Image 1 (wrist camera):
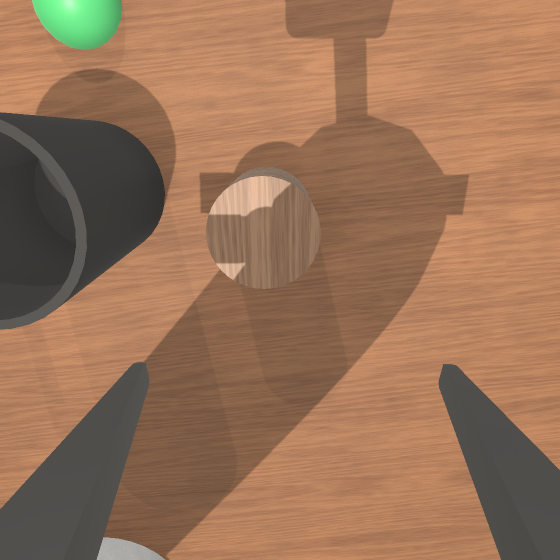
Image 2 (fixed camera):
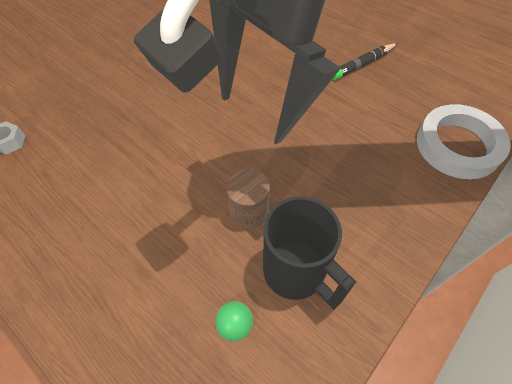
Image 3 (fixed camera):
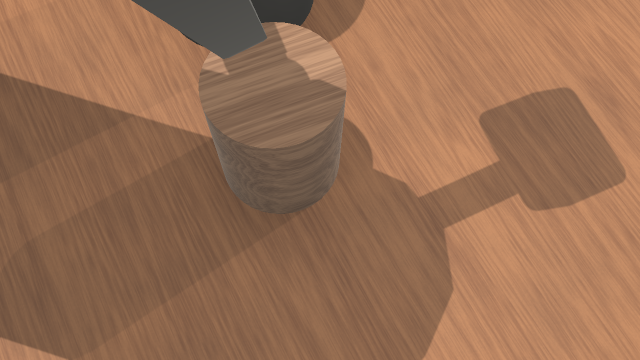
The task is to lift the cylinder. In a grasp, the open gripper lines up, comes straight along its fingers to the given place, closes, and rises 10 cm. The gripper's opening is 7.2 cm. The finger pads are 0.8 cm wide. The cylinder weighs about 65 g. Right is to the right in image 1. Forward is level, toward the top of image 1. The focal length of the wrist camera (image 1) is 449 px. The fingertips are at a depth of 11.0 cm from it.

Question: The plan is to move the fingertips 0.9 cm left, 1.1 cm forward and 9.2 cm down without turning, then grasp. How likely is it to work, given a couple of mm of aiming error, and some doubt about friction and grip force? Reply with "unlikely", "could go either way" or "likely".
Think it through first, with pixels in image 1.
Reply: Open fingertips: (183, 243) and (349, 244)
Their height above the table: 5.6 cm
Way in: clear.
The fingers overlap it by 0.4 cm from their tips.
Width at the pads: 4.7 cm
Once gripped, the pads press on it about 5° from head-on.
Weight: about 65 g
Center of mass: (265, 222)
The pads can hold that.
Answer: likely

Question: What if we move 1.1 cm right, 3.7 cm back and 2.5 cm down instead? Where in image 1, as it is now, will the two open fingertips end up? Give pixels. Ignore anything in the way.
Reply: (212, 435) and (435, 436)

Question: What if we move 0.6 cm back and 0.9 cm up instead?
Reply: (139, 414) and (450, 416)

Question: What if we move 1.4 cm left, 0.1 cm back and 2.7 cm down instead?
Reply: (126, 331) and (363, 332)

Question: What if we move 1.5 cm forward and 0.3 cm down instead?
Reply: (145, 309) and (442, 311)

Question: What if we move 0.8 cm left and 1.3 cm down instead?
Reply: (131, 347) and (395, 349)

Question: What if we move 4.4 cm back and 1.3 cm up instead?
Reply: (148, 555) and (439, 556)

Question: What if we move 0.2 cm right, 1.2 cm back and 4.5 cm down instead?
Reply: (192, 339) and (398, 340)

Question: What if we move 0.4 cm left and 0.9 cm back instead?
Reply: (133, 404) and (418, 406)
